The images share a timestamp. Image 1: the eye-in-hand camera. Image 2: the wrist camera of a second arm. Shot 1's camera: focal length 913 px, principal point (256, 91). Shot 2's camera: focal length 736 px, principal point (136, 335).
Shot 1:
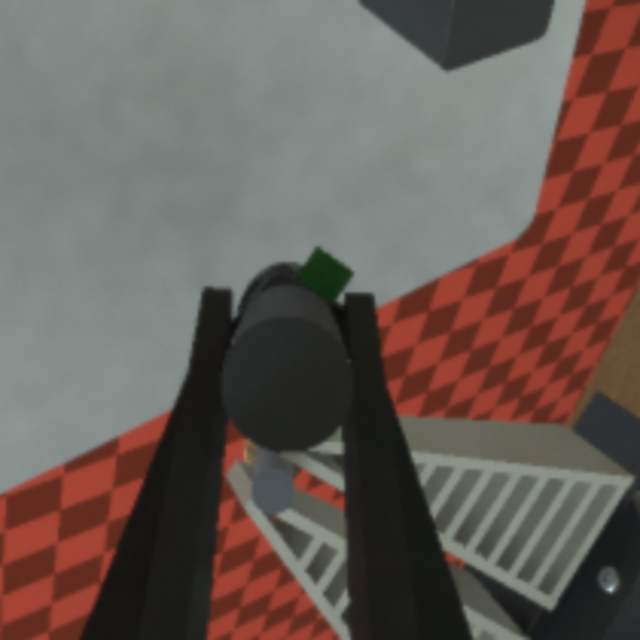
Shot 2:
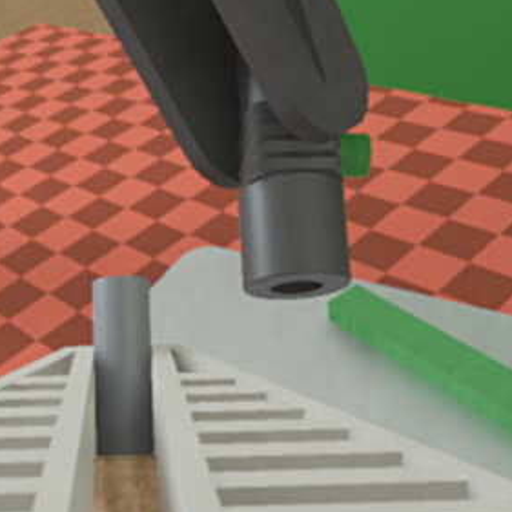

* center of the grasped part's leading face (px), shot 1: (288, 310)
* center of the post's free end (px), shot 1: (272, 491)
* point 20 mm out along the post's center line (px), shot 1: (270, 531)
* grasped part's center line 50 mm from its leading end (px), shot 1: (287, 359)
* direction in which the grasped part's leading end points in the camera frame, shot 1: [0.04, 0.11, 0.99]
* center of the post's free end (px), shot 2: (121, 283)
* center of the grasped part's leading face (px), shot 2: (296, 287)
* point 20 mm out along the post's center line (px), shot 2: (118, 151)
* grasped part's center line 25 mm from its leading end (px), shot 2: (286, 146)
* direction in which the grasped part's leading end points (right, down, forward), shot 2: [0.03, 0.98, -0.19]
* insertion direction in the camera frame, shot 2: [0.03, 0.98, -0.19]
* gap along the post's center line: 2.9 mm
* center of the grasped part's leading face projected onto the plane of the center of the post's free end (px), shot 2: (297, 305)
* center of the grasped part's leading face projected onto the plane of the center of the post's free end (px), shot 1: (288, 308)
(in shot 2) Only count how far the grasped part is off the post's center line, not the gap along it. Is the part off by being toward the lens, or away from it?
Away from the lens, 19.8 mm.
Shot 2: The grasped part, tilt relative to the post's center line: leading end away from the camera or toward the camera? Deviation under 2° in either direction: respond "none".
none
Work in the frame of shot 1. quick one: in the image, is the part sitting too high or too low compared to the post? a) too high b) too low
a
